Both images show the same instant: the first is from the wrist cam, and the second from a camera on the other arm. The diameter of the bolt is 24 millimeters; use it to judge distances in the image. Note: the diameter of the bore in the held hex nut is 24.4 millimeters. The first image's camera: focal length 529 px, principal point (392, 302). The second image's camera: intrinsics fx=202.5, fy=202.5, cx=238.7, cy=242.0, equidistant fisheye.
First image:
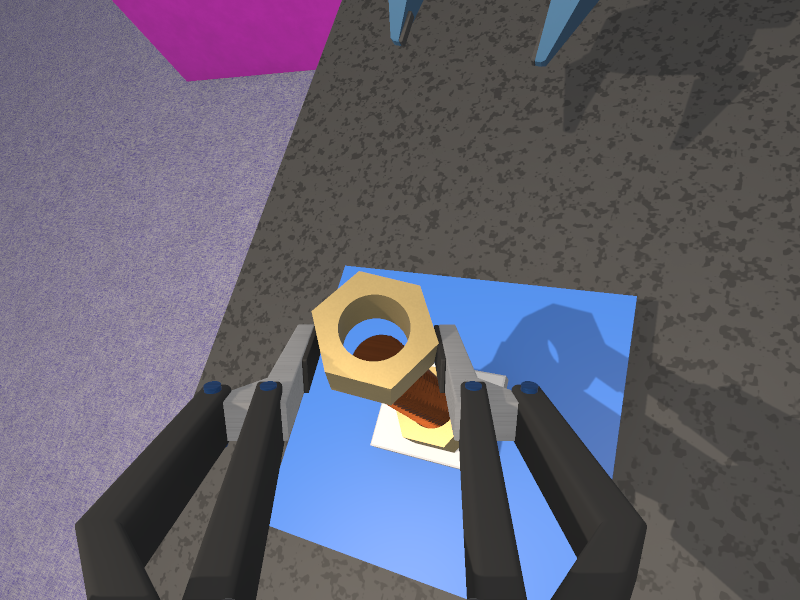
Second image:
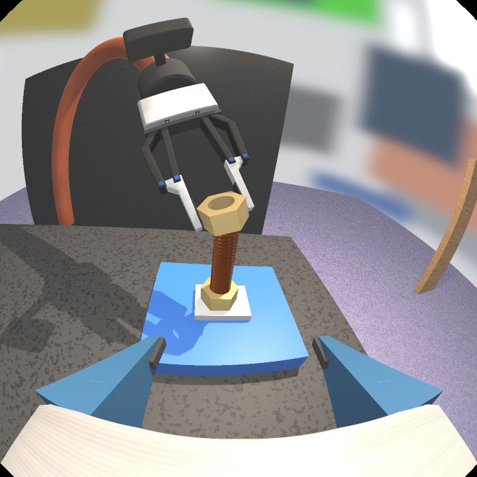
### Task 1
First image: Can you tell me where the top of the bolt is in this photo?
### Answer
(376, 362)
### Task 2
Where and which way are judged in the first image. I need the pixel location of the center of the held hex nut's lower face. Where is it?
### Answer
(375, 348)
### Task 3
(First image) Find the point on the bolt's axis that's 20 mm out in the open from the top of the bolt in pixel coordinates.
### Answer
(355, 346)
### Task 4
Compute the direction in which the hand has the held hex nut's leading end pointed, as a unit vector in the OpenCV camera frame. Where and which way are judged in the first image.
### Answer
[0.00, 0.43, 0.90]
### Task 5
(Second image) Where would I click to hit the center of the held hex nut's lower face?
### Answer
(225, 221)
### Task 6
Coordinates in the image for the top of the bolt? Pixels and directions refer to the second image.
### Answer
(227, 229)
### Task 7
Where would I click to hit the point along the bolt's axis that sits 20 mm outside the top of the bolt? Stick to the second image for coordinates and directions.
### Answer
(229, 209)
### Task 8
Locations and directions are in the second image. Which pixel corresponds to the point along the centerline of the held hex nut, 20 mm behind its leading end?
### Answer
(221, 202)
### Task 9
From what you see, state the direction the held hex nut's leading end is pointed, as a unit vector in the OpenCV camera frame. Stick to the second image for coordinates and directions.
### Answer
[0.17, 0.76, 0.63]
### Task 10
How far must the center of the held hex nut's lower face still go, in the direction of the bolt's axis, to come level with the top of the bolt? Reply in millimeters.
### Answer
9.2 mm
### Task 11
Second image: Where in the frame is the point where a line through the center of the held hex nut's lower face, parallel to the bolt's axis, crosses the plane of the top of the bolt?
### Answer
(224, 230)
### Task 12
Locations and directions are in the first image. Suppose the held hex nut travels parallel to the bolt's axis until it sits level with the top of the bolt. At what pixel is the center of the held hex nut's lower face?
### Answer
(385, 355)
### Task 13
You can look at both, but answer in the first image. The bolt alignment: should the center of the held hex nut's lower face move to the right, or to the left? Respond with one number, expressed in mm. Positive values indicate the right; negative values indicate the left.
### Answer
-3.4
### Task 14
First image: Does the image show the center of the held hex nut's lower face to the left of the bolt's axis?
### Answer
No
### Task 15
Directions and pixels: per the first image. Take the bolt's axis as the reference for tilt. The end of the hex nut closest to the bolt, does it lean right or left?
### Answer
It leans left.
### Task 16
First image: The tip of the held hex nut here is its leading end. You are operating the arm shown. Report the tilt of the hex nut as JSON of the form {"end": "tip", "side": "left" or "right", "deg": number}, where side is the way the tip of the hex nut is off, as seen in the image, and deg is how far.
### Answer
{"end": "tip", "side": "left", "deg": 20}
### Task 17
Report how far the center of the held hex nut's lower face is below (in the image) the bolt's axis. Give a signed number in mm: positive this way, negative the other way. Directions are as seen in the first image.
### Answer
-2.2
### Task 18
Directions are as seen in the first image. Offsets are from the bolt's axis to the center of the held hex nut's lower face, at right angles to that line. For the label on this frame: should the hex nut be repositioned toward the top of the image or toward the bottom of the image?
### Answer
Bottom
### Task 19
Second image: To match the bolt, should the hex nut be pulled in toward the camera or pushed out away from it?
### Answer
Pushed out
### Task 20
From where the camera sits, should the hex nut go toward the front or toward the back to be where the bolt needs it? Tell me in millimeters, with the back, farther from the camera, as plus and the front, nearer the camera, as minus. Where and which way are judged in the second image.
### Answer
+3.4 mm
